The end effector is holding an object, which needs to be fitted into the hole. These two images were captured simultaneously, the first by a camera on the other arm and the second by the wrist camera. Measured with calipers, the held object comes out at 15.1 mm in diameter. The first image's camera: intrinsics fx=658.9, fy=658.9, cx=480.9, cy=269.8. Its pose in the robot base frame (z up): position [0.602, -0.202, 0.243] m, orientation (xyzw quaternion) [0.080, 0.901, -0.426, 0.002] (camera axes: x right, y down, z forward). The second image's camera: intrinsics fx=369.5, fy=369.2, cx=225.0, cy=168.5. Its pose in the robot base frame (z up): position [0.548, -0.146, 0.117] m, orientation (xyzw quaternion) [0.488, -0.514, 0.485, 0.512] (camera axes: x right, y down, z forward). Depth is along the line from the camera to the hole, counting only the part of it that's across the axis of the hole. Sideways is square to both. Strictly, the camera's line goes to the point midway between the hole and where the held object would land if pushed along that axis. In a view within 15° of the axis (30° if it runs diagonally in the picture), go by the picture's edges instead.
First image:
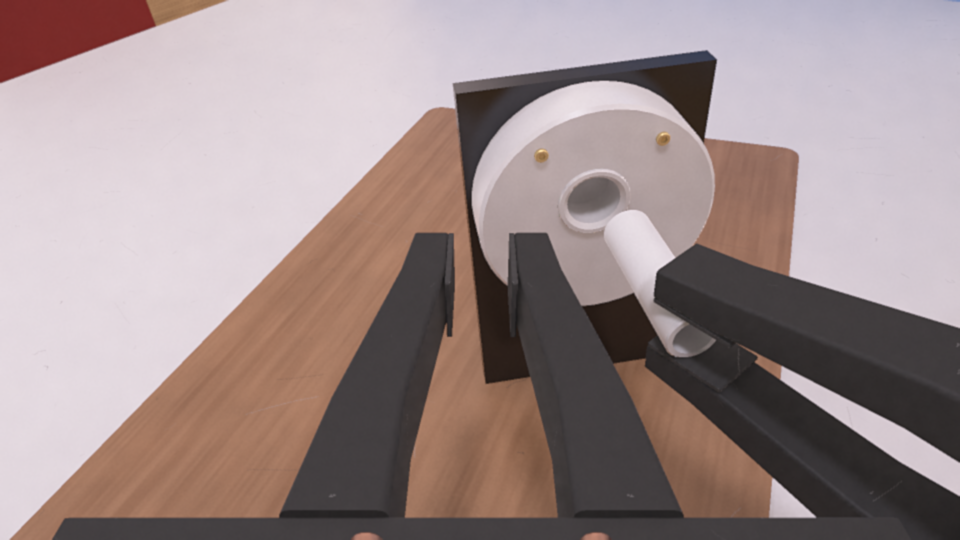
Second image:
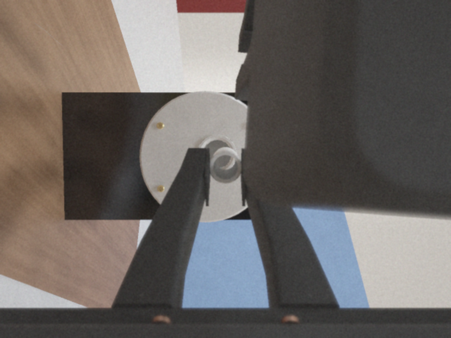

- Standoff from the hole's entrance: 25 mm

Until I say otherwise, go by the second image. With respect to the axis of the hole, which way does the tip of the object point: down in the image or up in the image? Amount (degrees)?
2.2 degrees up

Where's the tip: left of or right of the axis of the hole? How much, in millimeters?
6 mm right

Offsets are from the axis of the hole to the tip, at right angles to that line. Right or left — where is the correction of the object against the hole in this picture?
Left
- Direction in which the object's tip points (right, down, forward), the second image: [0.00, -0.09, 1.00]
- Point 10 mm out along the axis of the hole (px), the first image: (603, 219)
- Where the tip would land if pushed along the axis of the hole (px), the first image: (604, 188)
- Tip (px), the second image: (225, 160)
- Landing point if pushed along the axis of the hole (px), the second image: (225, 158)
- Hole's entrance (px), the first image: (595, 203)
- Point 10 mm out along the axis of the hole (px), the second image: (216, 154)

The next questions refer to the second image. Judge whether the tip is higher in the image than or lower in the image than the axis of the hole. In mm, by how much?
3 mm lower

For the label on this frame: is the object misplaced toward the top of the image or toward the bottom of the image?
Bottom
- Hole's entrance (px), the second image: (216, 154)
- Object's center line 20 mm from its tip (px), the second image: (225, 162)
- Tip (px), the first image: (626, 230)
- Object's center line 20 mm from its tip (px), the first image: (650, 268)
